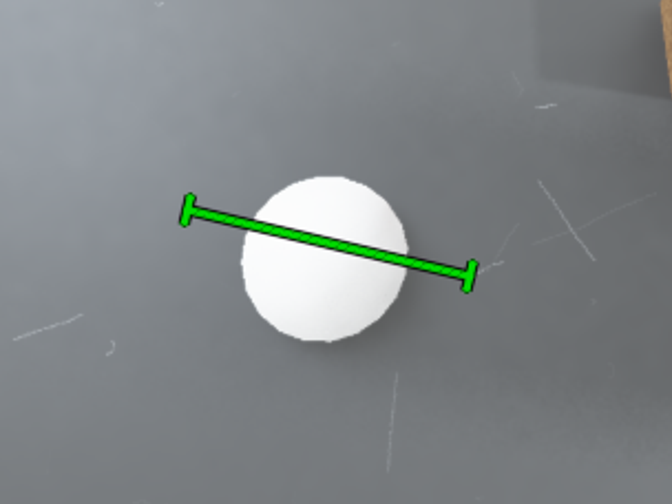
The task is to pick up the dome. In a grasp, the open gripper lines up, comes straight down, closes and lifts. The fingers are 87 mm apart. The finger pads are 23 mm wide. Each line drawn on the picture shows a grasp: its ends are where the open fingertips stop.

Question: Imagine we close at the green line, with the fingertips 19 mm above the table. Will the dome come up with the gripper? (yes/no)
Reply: no
